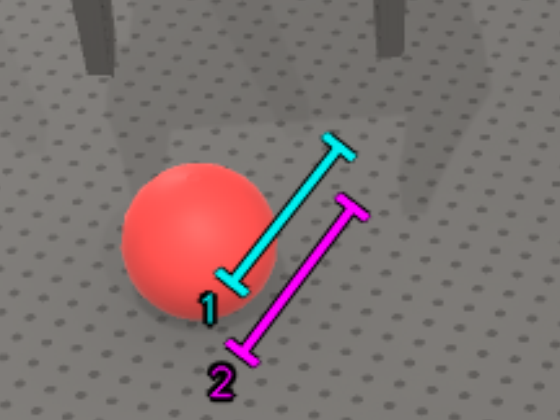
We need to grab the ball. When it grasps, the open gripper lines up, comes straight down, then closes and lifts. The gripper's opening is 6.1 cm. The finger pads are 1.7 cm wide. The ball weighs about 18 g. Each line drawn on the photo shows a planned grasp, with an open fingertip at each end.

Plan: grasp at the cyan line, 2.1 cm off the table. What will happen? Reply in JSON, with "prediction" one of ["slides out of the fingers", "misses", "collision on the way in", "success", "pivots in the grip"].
{"prediction": "collision on the way in"}
